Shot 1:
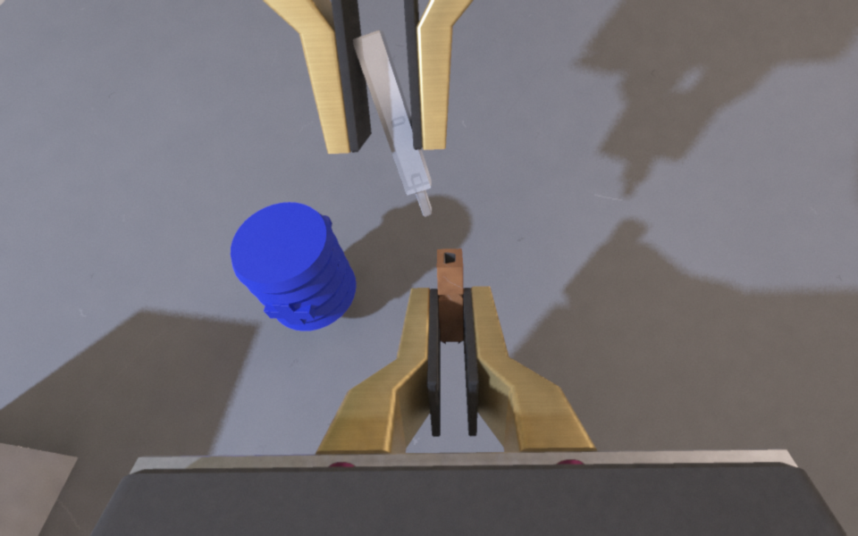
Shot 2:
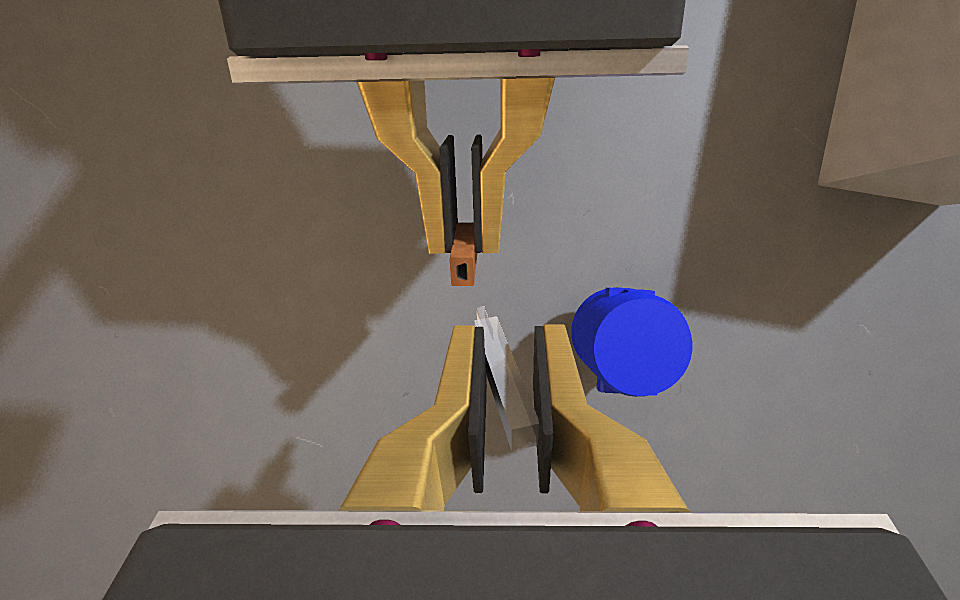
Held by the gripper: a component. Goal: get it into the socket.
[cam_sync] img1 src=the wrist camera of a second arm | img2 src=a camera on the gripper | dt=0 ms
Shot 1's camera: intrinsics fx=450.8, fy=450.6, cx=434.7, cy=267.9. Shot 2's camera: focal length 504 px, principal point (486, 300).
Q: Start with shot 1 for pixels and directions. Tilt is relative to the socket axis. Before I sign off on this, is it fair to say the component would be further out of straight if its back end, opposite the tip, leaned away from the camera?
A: Yes
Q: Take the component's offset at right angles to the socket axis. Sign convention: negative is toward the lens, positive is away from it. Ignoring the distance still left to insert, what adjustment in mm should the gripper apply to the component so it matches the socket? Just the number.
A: -7.4
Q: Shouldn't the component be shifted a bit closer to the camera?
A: Yes
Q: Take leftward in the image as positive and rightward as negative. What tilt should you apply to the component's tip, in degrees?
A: 15.1°
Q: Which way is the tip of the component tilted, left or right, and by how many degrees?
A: Right, 15.1 degrees
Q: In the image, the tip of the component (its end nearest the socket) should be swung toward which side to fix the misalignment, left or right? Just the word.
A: left
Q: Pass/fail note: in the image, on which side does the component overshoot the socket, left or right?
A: Left
